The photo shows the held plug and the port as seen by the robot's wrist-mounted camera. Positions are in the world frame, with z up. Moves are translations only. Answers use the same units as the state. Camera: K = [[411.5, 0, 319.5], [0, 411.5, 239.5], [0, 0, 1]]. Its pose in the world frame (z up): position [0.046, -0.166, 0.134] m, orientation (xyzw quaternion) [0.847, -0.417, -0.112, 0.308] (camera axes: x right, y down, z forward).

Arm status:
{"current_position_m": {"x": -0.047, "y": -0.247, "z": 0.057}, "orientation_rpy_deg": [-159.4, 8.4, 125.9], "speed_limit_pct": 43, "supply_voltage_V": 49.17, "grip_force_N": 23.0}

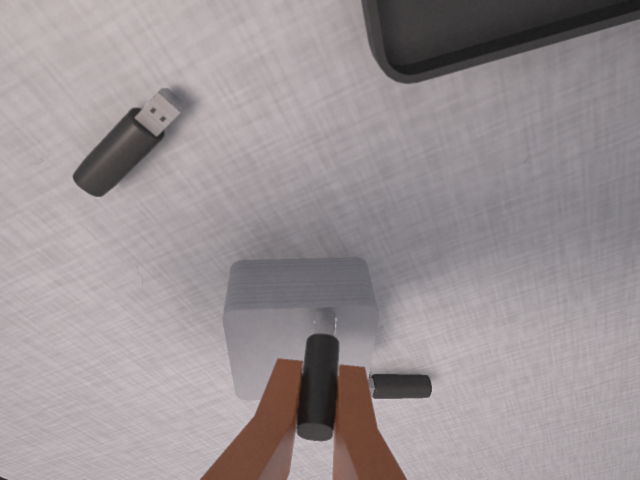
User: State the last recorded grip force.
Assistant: 23.0 N
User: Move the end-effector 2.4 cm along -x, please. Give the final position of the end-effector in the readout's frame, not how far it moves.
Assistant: {"x": -0.071, "y": -0.247, "z": 0.057}
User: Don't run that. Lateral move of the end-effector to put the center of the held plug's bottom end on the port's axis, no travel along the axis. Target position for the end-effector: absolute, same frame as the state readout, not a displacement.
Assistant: {"x": -0.052, "y": -0.251, "z": 0.057}
